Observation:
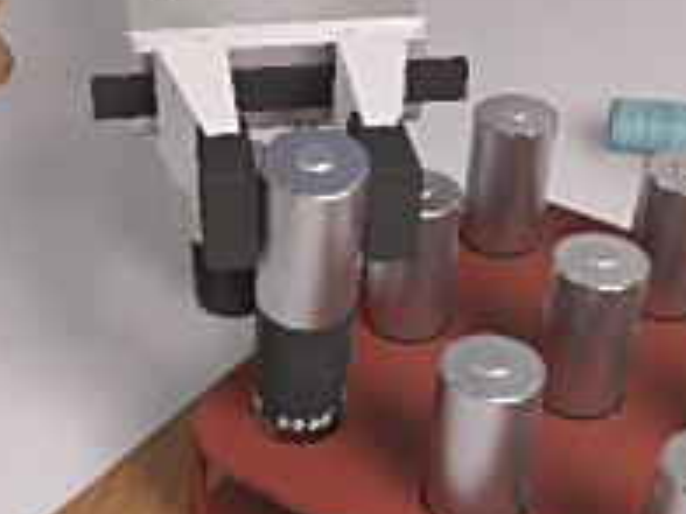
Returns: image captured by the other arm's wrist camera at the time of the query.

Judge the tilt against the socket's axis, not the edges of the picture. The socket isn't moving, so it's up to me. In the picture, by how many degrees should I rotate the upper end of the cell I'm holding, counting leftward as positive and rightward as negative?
2°

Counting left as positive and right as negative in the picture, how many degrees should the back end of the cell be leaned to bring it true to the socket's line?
2°

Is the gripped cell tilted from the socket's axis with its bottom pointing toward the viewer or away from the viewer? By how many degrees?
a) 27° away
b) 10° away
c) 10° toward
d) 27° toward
b

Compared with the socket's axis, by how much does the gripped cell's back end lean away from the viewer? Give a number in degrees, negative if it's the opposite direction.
-10
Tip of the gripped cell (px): (298, 394)
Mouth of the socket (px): (298, 412)
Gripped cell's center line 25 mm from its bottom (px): (303, 321)
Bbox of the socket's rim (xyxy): [250, 382, 345, 444]
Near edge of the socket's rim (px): (297, 444)
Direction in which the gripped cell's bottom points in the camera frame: [0.02, 0.65, 0.76]
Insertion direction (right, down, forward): [0.04, 0.77, 0.63]
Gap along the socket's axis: 0.006 m
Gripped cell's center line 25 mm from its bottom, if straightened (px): (301, 307)
